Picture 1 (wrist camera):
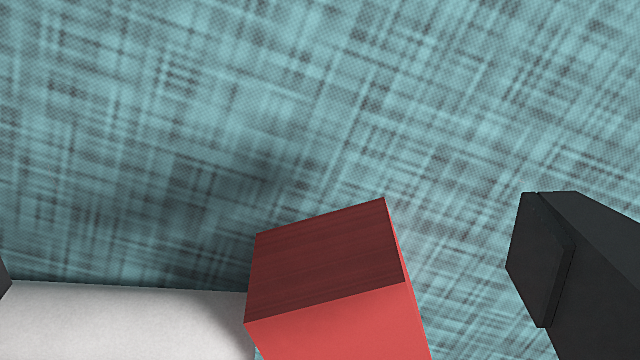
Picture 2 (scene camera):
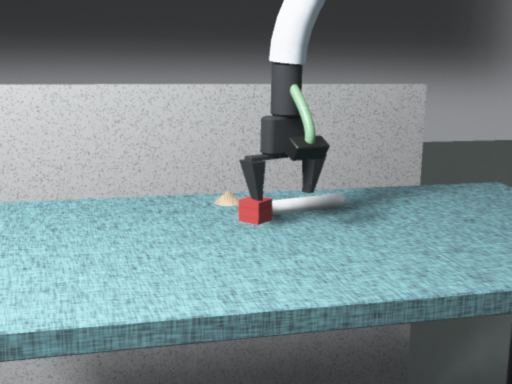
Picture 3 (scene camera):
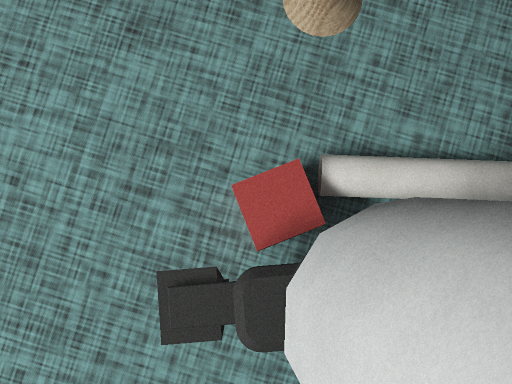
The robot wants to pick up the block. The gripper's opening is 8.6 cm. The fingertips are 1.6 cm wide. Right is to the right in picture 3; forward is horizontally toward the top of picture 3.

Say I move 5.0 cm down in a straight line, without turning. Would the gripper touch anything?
Yes.
